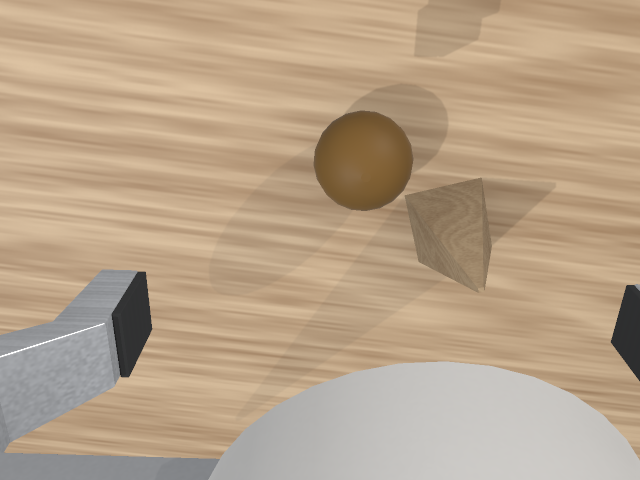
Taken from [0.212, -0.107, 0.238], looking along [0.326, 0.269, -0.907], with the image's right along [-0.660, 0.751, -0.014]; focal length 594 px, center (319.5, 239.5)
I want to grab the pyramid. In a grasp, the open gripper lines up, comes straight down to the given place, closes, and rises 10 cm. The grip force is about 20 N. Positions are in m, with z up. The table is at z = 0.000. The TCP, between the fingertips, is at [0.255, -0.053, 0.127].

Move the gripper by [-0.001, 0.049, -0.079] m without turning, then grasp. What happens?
It's held firmly, and lifts cleanly.

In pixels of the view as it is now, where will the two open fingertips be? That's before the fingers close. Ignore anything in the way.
[323, 264] and [606, 271]

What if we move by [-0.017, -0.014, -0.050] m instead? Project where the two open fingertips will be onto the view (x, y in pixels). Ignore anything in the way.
[192, 141] and [557, 150]
